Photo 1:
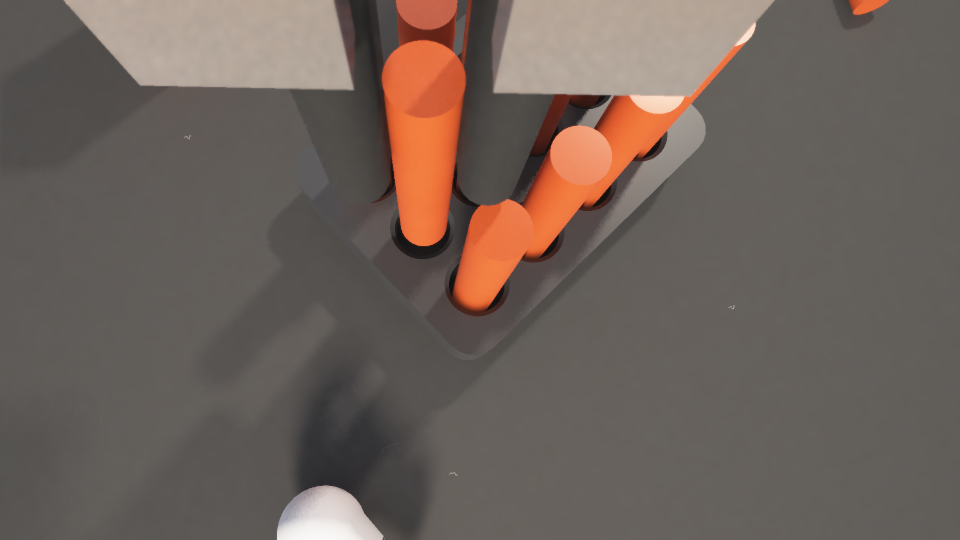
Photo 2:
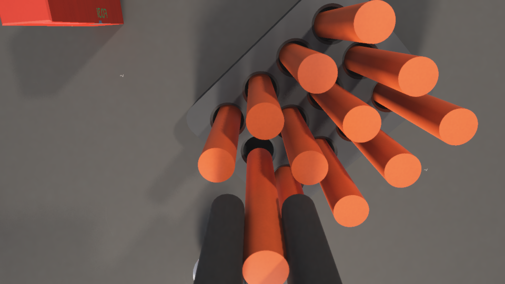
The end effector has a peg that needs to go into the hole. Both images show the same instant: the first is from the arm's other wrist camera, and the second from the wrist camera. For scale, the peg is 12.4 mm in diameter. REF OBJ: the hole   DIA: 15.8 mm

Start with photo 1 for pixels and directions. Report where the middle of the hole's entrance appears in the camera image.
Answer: [422, 227]
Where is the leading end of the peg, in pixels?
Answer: [423, 223]
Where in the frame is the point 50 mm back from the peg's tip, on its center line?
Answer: [423, 159]
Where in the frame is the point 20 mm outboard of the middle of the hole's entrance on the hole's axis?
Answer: [422, 208]
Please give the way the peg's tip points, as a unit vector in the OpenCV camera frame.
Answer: [-0.08, 0.19, 0.98]
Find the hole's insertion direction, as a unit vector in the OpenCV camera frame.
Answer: [-0.08, 0.19, 0.98]
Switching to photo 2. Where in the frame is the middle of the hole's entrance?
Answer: [258, 151]
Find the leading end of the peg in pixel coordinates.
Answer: [259, 159]
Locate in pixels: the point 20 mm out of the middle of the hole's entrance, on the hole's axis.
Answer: [259, 165]
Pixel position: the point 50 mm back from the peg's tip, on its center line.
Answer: [262, 208]
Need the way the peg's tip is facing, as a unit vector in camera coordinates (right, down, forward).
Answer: [0.00, -0.30, 0.95]
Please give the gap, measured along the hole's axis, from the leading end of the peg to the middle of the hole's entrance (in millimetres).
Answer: 9.4 mm
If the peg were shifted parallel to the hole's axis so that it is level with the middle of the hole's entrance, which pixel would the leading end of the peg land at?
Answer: [259, 153]
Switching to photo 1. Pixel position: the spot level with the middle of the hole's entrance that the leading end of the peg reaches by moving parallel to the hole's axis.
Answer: [423, 232]
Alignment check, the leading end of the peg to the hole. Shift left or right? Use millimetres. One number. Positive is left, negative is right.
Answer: 0.4
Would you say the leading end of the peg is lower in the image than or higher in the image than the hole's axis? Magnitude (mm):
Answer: lower, 1.3 mm
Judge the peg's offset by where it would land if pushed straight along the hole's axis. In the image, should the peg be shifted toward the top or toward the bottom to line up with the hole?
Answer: Toward the top
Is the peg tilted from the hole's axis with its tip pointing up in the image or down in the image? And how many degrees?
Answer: 0°
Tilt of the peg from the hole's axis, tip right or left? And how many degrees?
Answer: 0°
